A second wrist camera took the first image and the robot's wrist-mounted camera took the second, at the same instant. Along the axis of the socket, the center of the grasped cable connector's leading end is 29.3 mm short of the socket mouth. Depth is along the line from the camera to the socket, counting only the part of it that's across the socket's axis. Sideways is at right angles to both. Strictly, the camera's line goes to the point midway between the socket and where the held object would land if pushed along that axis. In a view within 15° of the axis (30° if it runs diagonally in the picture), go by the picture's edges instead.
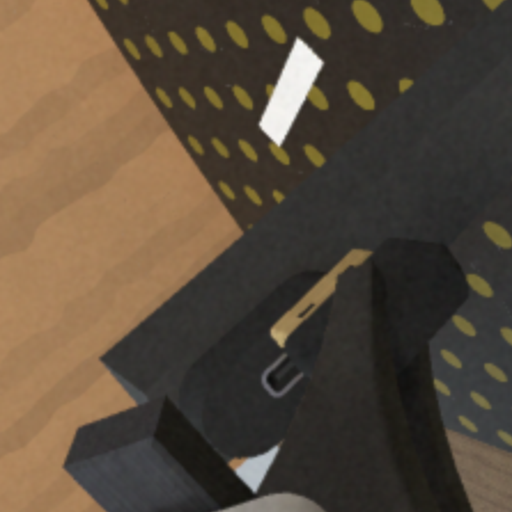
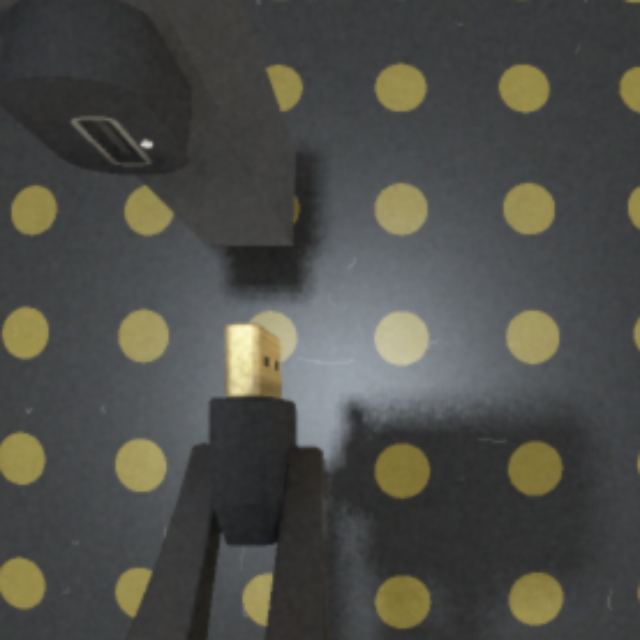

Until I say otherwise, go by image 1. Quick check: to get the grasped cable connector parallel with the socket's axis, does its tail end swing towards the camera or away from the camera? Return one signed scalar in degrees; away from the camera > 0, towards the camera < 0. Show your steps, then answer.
If it were straight, the grasped cable connector would be seen about 33° from end-on
It's seen about 32° from end-on
Its tail end leans 33 - 32 = 1° towards the camera, so its leading end points away from the camera
Answer: 1
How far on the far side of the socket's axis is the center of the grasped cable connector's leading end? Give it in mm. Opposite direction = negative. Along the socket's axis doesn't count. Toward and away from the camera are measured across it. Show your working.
Image 1: leading end at (320, 297), socket at (308, 350)
Image 2: leading end at (254, 332), socket at (113, 142)
Let g be the gap along the axis, d the offset away from image 1's camera, and s the offset downward in image 1
s ≈ -10.7 mm
In image 1 it looks -1.8 mm out along the axis: 0.56 g + 0.83 d + 0.04 s = -1.8
In image 2 it looks 25.7 mm out along the axis: 0.96 g + 0.21 d - 0.2 s = 25.7
Solving: g = 29.2 mm, d = -21.4 mm
Answer: -21.4
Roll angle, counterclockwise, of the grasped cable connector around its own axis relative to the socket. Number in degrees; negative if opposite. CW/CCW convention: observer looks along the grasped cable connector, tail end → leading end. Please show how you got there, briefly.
Across its leading end, its midline runs from (275, 340) to (362, 255)
Matched to the socket, that would run from (275, 340) to (363, 256)
So it's rolled about 1° counterclockwise
Answer: 1
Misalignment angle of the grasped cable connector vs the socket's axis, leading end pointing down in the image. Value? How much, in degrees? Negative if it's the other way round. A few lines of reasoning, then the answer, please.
Leading end at (320, 297)
20 mm back along its center line: (383, 314)
If it were straight, that would be at (385, 318)
The difference has a component of 3.0 px up in the image
At about 6.13 px/mm, that's 3.0 / 6.13 = 0.5 mm
Its tail end leans asin(0.5 / 20) = 1° that way, so its leading end points down in the image
Answer: 1
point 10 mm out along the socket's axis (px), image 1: (333, 360)
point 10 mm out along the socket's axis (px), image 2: (108, 204)
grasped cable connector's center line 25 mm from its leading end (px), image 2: (259, 503)
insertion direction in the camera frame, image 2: [0.00, -0.97, 0.23]
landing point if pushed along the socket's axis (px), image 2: (261, 139)
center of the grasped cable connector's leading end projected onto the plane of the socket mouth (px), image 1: (244, 272)
